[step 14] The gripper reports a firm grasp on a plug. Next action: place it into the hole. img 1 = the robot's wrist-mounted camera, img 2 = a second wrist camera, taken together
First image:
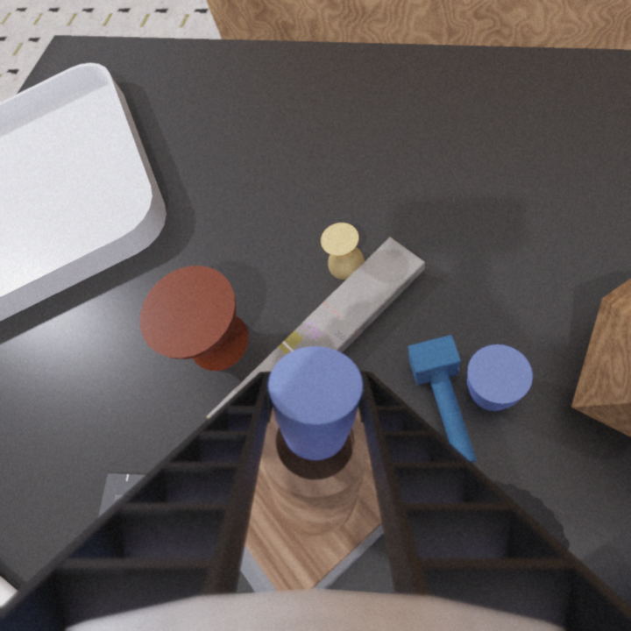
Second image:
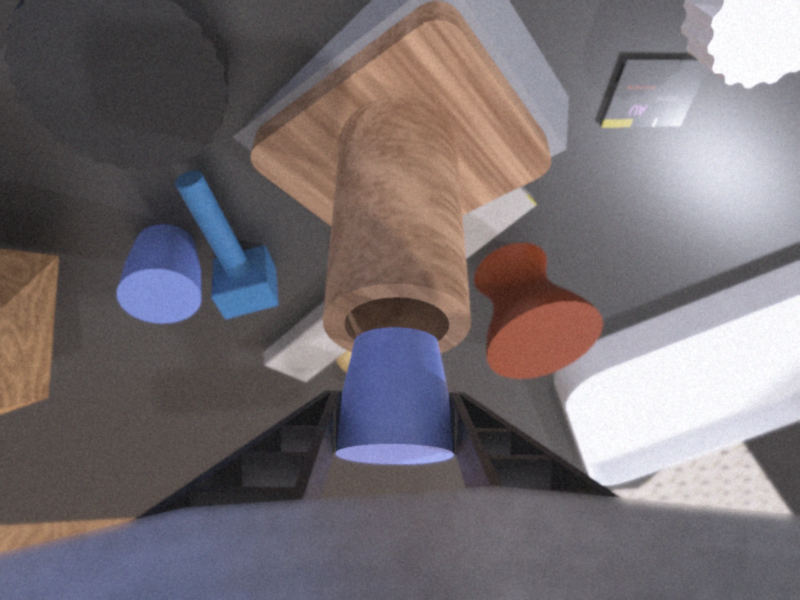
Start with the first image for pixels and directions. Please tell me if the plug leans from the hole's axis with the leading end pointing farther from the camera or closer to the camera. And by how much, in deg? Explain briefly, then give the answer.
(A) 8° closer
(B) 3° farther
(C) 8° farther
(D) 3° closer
If it were straight, the plug would be seen about 21° from end-on
It's seen about 29° from end-on
Its back end leans 29 - 21 = 8° farther from the camera, so its leading end points closer to the camera
Answer: A

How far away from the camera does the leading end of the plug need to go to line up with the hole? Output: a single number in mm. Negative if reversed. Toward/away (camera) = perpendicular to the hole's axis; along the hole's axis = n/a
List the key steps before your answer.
The first image: leading end at (315, 430), hole at (315, 439)
The second image: leading end at (395, 343), hole at (396, 326)
Let g be the gap along the axis, d the offset away from the first image's camera, and s the offset to the right in the first image
s ≈ 0.1 mm
In the first image it looks 2.8 mm out along the axis: 0.34 g + 0.94 d = 2.8
In the second image it looks 3.9 mm out along the axis: 0.86 g + 0.51 d - 0.01 s = 3.9
Solving: g = 3.5 mm, d = 1.7 mm
Answer: -1.7
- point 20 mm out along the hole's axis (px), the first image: (315, 415)
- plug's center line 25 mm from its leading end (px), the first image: (315, 384)
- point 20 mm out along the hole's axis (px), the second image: (396, 405)
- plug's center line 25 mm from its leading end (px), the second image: (394, 451)
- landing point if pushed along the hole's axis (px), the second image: (396, 330)
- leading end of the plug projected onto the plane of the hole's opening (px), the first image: (315, 434)
